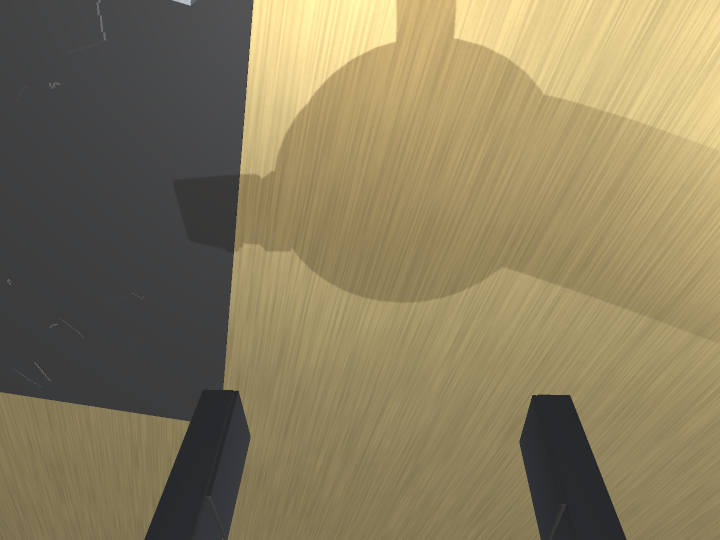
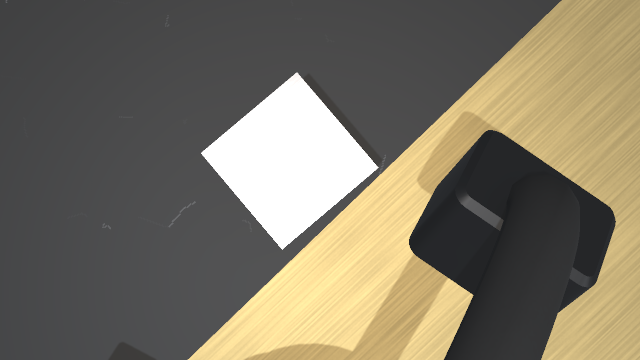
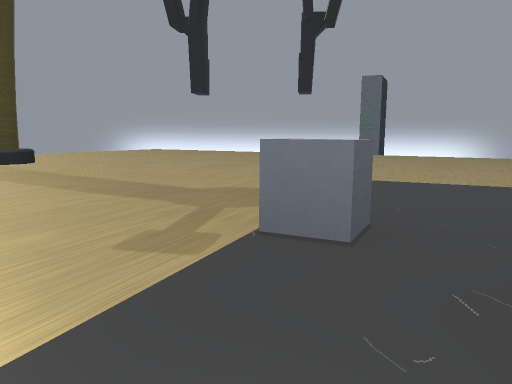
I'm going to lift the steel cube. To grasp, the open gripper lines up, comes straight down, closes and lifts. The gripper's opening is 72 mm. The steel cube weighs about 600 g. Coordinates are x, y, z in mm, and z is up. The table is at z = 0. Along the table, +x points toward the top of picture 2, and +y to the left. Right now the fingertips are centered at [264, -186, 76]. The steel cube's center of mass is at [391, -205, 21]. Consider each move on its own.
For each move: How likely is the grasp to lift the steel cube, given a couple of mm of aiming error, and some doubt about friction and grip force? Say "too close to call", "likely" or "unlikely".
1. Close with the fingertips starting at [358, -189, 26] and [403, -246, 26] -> likely
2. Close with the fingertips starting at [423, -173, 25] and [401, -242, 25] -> unlikely
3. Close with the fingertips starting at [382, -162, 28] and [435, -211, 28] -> likely
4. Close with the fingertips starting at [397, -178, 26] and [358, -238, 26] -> too close to call
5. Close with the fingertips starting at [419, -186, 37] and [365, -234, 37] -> likely
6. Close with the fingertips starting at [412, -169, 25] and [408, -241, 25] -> unlikely
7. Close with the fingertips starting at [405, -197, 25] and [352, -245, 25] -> unlikely
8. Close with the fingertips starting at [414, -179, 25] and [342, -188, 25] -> unlikely
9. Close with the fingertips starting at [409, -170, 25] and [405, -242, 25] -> unlikely
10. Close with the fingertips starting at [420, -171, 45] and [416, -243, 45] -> unlikely
